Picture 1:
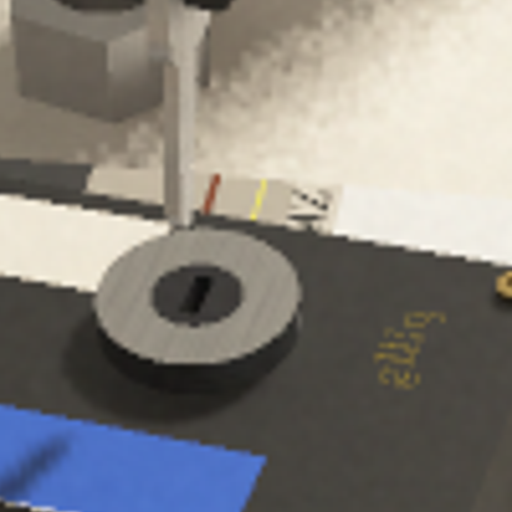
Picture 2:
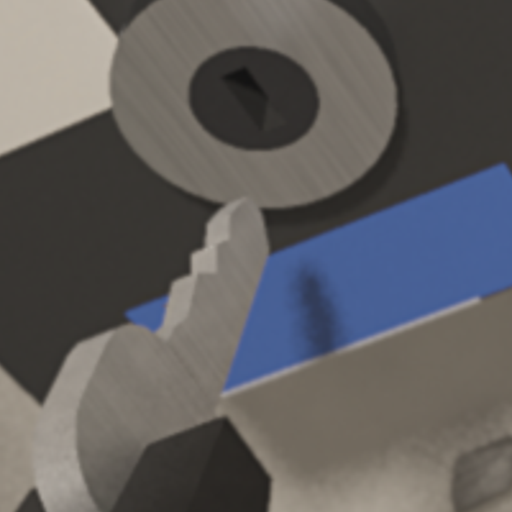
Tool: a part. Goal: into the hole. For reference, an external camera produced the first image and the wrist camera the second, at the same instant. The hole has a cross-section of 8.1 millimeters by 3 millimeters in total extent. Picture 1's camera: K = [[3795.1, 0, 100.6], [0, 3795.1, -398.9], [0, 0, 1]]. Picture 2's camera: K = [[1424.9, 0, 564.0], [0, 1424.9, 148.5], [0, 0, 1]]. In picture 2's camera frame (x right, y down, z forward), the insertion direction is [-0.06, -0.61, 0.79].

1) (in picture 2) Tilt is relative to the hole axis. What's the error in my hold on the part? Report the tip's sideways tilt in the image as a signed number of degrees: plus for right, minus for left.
5.8°
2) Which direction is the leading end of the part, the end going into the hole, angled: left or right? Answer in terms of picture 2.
right
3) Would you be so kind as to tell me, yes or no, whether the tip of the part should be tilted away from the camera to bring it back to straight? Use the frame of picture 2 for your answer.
No
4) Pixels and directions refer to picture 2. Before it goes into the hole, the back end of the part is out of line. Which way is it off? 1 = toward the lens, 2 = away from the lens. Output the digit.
1
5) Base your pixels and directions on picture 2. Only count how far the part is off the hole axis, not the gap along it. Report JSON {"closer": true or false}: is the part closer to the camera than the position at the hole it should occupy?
{"closer": false}
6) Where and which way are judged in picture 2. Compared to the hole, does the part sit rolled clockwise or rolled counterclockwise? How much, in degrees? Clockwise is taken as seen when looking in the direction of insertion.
0.0°
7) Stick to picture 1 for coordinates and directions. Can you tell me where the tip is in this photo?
(181, 223)
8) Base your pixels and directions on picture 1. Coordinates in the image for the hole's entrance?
(196, 295)
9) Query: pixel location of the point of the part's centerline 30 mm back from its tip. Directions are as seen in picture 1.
(181, 34)
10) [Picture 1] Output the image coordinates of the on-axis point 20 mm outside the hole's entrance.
(187, 186)
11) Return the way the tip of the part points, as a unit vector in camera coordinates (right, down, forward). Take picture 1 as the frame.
[0.01, 0.93, 0.36]
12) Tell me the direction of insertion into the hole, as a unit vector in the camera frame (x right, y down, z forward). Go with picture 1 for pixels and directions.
[0.08, 0.86, 0.50]
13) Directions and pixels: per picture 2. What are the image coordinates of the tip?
(244, 208)
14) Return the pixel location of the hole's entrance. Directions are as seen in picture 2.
(254, 100)
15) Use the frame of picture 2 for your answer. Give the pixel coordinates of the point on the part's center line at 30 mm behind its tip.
(169, 406)
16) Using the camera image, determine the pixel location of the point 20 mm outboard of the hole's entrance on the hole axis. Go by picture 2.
(230, 225)
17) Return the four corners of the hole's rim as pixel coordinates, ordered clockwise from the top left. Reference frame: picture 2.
(220, 76), (245, 65), (287, 122), (262, 133)
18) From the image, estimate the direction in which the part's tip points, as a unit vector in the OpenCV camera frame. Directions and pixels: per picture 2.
[0.00, -0.48, 0.88]
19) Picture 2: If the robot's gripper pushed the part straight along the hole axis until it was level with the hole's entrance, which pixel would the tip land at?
(260, 117)
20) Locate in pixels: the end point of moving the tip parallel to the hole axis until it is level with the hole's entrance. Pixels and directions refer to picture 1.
(188, 304)
